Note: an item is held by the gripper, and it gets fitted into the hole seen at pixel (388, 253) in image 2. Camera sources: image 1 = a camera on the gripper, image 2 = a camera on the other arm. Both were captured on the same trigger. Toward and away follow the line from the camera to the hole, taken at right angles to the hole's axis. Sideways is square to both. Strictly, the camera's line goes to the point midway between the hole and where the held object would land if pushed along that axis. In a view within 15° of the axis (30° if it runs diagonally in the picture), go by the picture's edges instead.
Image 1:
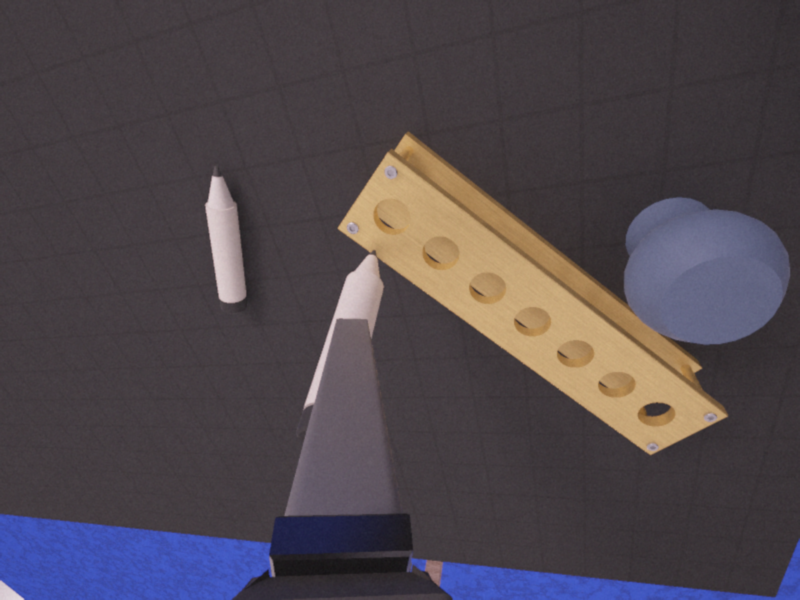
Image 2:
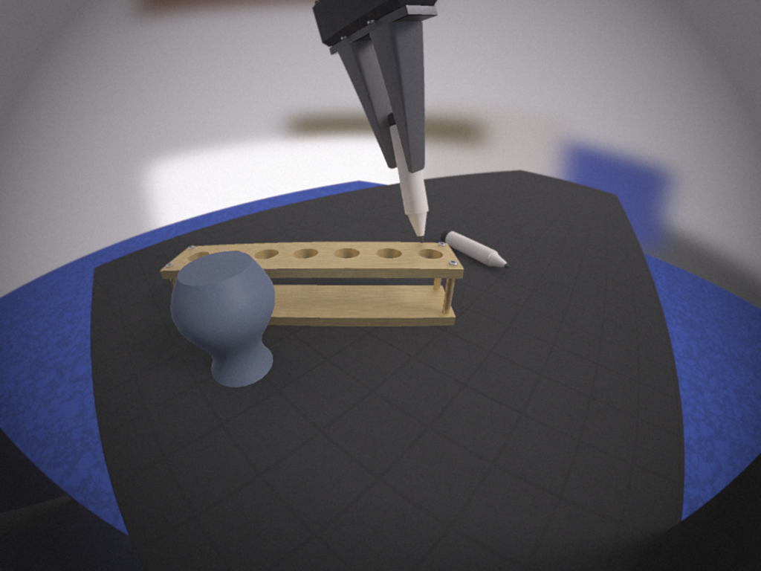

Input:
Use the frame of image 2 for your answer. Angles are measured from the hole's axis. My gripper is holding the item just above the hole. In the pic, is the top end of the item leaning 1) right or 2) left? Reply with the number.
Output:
2

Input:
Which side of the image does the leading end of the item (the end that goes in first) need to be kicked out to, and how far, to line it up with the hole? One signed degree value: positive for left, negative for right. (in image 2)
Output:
12°

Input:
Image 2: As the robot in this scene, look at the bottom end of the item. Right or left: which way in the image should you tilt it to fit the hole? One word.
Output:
left

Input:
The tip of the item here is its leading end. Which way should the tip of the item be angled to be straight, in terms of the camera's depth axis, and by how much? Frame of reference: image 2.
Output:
Away from the camera, 9°

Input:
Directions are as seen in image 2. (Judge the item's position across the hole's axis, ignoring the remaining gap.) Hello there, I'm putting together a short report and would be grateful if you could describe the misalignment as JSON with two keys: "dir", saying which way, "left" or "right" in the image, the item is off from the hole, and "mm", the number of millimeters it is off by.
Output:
{"dir": "right", "mm": 21.3}

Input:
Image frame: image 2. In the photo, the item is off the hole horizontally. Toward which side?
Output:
The right side

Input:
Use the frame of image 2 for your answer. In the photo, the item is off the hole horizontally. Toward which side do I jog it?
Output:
The left side

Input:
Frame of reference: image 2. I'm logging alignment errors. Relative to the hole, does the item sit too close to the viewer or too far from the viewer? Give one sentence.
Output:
It sits too far from the viewer.

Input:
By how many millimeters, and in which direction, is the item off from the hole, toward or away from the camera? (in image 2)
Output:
21.7 mm away from the camera
